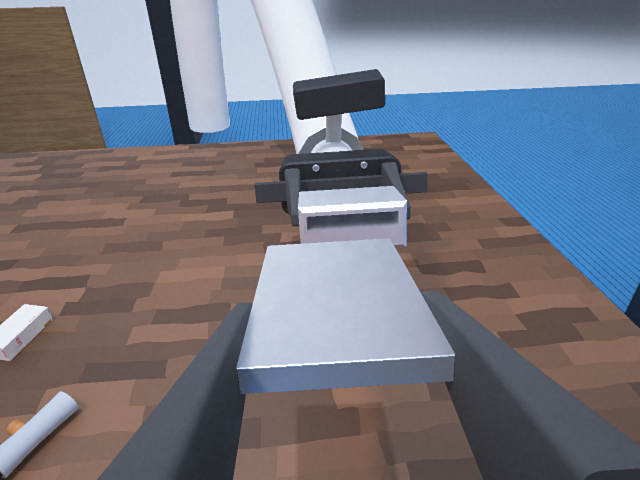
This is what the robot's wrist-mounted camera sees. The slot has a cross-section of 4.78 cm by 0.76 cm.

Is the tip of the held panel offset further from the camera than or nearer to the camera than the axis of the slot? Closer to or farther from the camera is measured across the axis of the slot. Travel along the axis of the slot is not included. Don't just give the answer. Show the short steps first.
Leading end at x=329, y=250, slot at x=352, y=220
Gap along the axis ≈ 56.2 mm
Pushed straight in, it lands at x=323, y=211
Its miss has a component of 16.5 px nearer to the camera
Scale that way ≈ 1.85 px/mm
Offset = 16.5 / 1.85 = 8.9 mm
Answer: nearer

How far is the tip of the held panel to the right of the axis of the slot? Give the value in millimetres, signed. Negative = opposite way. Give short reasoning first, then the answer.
Leading end at x=329, y=250, slot at x=352, y=220
Gap along the axis ≈ 56.2 mm
Pushed straight in, it lands at x=323, y=211
Its miss has a component of 25.5 px to the left
Scale that way ≈ 1.93 px/mm
Offset = 25.5 / 1.93 = 13.2 mm
Answer: -13.2

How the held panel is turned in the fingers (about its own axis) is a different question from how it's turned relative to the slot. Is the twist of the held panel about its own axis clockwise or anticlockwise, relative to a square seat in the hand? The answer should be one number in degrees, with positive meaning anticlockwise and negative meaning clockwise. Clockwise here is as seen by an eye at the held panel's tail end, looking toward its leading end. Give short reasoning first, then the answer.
Across its leading end, its midline runs from x=268, y=254 to x=389, y=246
Square in the fingers, that would run from x=268, y=254 to x=389, y=246
So it's rolled about 0°
Answer: 0

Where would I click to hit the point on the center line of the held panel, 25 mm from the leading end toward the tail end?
x=332, y=277

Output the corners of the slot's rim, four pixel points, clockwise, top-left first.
x=306, y=216, x=398, y=210, x=398, y=225, x=307, y=230

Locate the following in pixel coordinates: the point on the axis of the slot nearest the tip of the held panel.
x=367, y=262
